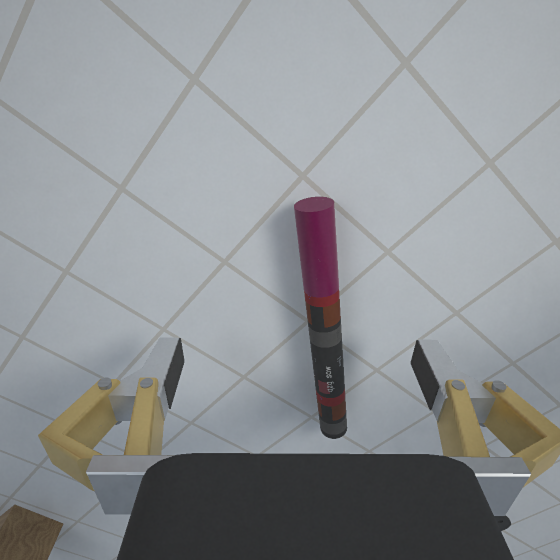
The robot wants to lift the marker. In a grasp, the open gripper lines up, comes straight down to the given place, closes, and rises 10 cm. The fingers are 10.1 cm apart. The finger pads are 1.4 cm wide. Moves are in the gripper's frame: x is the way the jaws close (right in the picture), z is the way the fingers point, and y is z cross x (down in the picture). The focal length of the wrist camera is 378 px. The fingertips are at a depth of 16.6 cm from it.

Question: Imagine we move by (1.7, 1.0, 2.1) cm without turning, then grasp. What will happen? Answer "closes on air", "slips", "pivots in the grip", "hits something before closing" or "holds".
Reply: holds
